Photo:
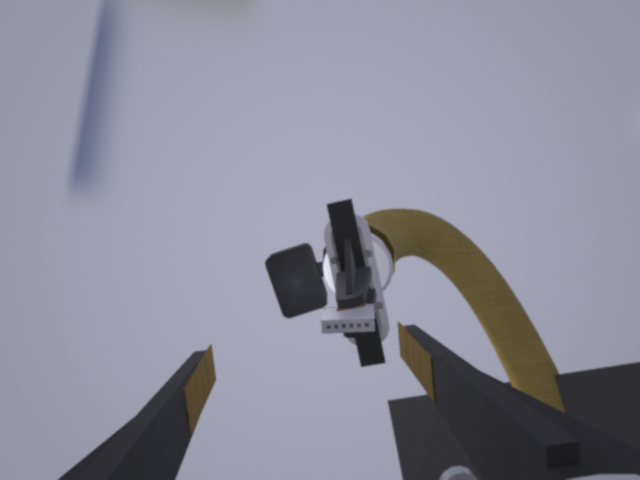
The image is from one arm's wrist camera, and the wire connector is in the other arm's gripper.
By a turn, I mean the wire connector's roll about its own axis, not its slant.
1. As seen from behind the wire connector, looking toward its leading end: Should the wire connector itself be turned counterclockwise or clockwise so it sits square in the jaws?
Clockwise
